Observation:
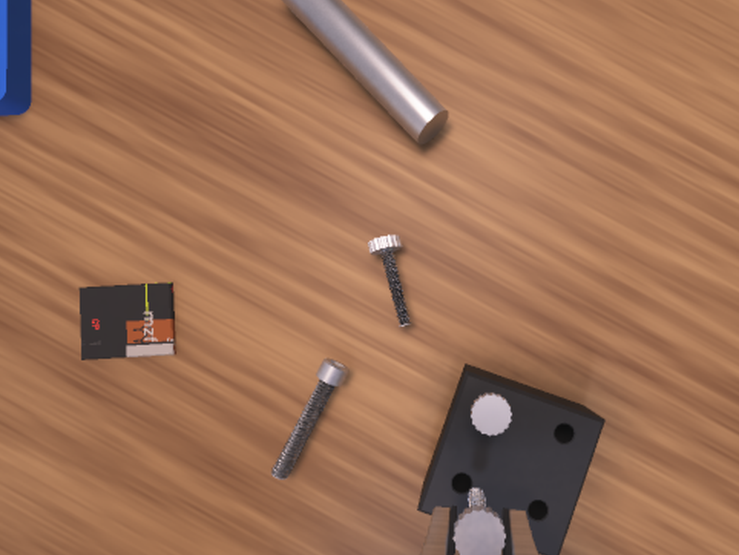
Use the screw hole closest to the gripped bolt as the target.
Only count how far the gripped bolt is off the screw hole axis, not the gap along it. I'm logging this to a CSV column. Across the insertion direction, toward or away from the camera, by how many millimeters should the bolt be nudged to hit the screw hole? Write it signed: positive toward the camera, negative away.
1
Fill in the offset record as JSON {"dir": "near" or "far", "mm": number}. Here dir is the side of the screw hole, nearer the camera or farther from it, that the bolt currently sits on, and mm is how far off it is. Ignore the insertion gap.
{"dir": "far", "mm": 1}
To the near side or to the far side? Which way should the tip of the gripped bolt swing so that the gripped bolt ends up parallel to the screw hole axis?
Near side
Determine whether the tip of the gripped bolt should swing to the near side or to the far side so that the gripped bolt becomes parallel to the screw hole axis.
Near side
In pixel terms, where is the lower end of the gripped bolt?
(476, 495)
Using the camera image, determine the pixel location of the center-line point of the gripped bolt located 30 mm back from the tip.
(478, 525)
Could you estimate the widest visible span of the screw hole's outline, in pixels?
20 px
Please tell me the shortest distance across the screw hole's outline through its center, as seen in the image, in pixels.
19 px
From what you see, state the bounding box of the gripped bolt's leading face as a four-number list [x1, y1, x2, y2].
[468, 487, 484, 503]
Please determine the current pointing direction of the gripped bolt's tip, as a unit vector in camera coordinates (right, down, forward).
[0.01, 0.13, 0.99]
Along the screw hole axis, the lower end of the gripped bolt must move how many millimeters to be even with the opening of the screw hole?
9 mm
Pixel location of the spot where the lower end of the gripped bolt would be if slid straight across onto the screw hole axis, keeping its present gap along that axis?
(461, 493)
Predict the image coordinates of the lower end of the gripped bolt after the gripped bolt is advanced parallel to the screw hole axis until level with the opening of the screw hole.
(475, 485)
